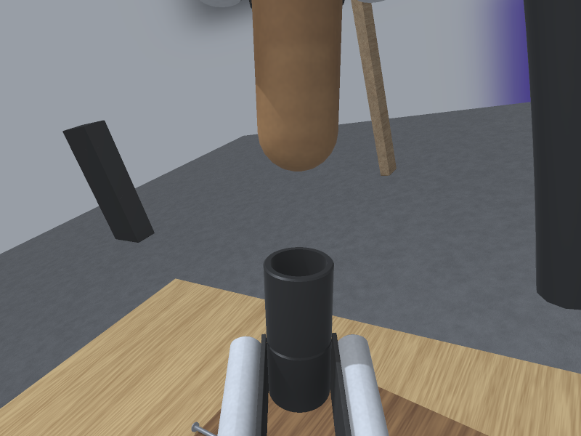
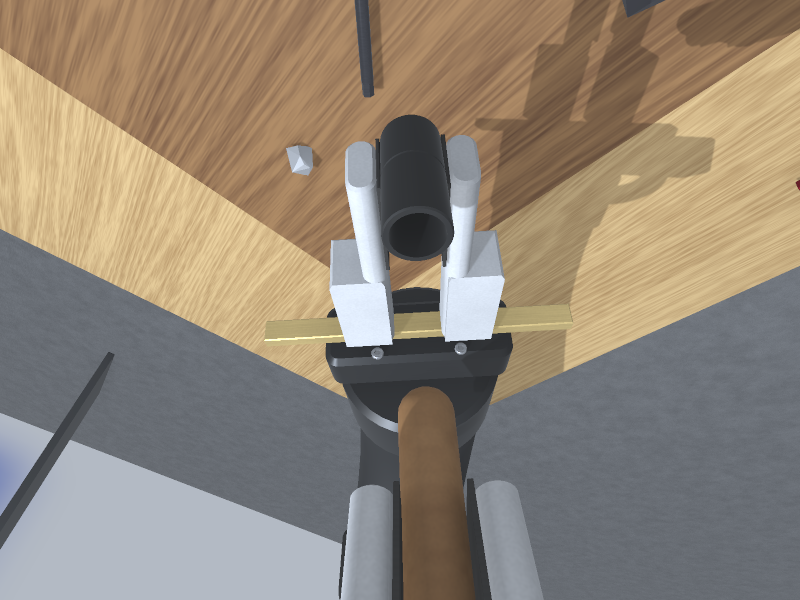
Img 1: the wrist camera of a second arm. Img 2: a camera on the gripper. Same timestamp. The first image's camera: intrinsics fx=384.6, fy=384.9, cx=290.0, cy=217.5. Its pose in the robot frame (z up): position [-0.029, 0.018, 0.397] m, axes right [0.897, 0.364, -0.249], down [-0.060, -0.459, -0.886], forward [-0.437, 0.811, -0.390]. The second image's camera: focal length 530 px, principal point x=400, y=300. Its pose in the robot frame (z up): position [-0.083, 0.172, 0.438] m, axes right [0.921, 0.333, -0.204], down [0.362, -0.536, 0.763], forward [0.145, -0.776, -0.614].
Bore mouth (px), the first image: x=298, y=261
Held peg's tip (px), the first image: x=298, y=169
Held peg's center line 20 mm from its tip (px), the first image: x=297, y=29
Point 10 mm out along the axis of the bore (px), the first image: x=298, y=222
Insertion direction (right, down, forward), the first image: [0.01, 0.93, 0.37]
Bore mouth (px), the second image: x=417, y=236
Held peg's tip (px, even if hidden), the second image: x=424, y=391
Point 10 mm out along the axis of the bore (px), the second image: x=420, y=267
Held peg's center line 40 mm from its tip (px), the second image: x=438, y=590
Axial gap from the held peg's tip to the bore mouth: 27.8 mm
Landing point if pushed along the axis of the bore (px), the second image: x=417, y=297
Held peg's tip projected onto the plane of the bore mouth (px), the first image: x=298, y=316
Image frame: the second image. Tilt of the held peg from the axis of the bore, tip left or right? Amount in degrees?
0 degrees
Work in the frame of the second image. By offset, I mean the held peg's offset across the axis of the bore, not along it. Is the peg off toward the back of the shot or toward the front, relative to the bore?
Toward the back
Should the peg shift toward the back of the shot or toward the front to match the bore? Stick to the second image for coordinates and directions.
Toward the front
